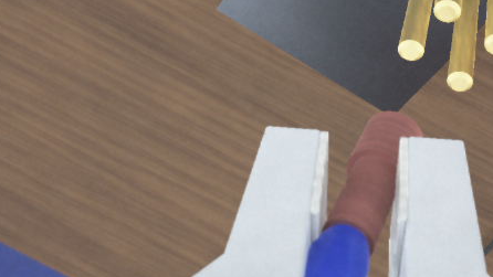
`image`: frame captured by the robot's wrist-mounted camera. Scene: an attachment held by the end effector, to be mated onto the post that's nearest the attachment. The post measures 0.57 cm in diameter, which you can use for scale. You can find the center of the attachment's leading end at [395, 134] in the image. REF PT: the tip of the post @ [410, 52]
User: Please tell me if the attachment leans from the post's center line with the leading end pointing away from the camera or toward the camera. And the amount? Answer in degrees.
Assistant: away, 4 degrees

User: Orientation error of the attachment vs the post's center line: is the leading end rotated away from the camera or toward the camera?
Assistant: away

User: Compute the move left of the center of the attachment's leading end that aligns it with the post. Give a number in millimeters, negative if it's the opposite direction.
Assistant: 0.2

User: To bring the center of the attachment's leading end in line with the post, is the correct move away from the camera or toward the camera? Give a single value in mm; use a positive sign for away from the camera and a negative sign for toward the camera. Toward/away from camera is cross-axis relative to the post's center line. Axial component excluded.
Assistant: 3.1

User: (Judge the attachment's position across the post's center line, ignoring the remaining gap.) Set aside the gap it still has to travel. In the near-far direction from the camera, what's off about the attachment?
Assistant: It's too near the camera.

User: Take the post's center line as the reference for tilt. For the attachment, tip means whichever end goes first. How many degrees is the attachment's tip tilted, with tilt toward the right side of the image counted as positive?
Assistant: 8°

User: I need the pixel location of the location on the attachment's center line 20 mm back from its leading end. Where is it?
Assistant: [361, 209]

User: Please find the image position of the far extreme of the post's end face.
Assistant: [409, 59]

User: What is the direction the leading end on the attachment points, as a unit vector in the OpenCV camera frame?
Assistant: [0.31, -0.46, 0.84]

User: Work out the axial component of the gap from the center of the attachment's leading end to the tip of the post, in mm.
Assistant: 28.9 mm

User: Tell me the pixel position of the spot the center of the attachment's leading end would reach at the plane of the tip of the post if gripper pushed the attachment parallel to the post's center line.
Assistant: [413, 42]

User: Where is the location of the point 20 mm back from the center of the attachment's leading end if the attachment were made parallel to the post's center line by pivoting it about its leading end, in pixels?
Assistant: [377, 221]
